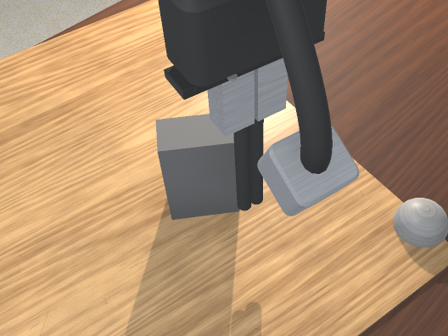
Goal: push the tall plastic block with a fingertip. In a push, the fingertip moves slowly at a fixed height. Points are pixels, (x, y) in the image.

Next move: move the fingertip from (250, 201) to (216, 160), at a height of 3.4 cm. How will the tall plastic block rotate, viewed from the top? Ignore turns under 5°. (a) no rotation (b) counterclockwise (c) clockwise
b
